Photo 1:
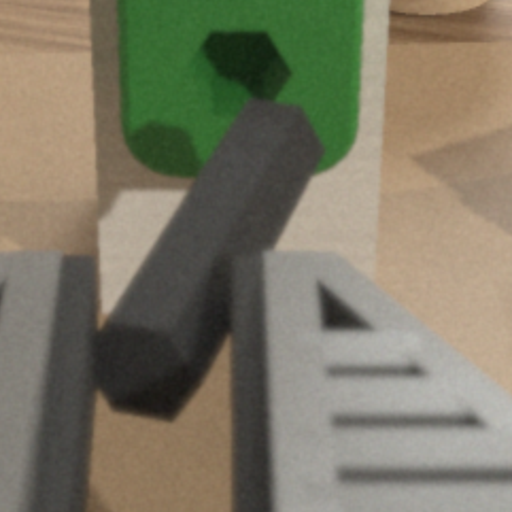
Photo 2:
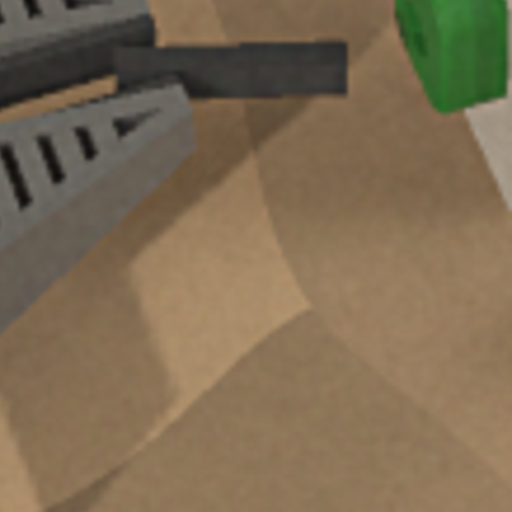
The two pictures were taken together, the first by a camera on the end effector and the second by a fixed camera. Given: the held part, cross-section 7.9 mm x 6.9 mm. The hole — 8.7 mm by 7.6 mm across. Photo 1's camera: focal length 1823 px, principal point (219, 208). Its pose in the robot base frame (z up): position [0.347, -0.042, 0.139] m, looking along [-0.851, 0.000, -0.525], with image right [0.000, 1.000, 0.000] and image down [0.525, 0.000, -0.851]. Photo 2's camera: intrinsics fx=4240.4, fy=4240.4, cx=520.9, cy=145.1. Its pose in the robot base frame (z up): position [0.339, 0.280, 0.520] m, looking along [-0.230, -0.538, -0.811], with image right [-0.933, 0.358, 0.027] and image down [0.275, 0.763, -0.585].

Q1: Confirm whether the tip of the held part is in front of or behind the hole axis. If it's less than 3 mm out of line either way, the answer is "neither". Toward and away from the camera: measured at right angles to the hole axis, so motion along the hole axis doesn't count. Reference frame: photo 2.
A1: neither
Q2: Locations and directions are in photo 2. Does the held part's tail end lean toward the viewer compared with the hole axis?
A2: No
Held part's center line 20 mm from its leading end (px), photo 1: (192, 283)
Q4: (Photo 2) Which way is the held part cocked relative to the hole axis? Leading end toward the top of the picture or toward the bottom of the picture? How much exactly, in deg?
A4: 14° down
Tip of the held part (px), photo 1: (274, 142)
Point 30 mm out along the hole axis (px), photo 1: (242, 285)
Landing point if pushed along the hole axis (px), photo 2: (422, 46)
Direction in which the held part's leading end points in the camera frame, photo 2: [1.00, -0.03, 0.07]
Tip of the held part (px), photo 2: (347, 67)
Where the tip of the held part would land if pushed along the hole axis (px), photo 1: (271, 75)
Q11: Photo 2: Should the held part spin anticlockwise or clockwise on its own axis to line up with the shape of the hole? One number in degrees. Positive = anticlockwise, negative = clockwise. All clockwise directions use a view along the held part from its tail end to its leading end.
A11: 0
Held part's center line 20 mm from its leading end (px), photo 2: (195, 72)
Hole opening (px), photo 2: (416, 30)
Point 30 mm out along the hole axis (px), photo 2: (201, 91)
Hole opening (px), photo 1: (238, 73)
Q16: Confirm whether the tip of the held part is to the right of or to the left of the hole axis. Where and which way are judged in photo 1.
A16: Right
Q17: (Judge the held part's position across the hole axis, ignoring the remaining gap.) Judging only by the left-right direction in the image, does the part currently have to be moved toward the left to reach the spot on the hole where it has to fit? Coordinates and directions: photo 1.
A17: Yes
